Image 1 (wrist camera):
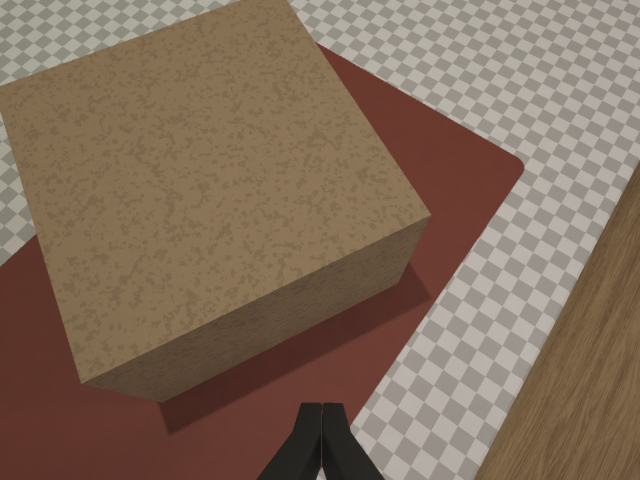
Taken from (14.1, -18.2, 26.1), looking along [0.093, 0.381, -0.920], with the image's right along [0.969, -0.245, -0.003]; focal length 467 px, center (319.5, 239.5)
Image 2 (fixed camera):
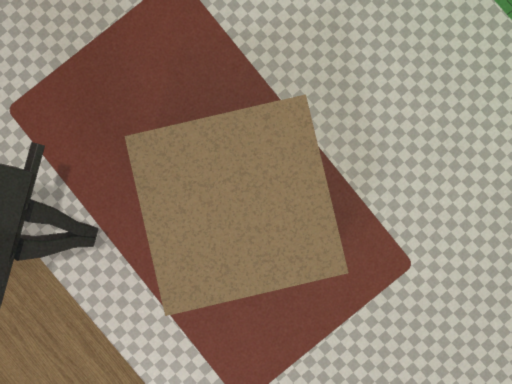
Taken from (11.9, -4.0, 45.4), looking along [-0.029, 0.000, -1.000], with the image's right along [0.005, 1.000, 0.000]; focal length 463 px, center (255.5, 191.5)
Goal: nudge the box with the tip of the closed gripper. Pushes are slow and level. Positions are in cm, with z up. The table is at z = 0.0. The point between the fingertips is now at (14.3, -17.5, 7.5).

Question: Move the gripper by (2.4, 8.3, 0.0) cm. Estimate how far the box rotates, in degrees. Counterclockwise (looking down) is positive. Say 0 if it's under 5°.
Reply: 17
